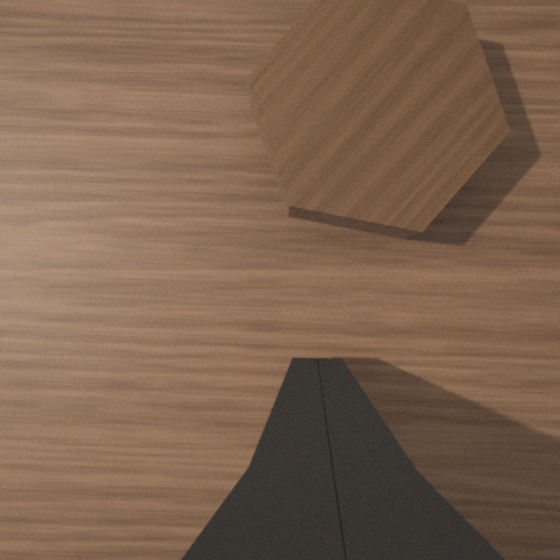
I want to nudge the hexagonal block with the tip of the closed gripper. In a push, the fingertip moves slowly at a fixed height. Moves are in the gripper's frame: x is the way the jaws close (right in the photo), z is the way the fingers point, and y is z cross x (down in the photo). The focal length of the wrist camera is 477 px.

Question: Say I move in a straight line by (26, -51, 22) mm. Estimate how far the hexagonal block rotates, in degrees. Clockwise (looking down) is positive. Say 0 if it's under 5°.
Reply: -23

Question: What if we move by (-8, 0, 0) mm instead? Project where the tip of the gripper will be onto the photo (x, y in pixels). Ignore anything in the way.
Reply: (285, 372)

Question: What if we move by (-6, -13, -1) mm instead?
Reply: (294, 330)
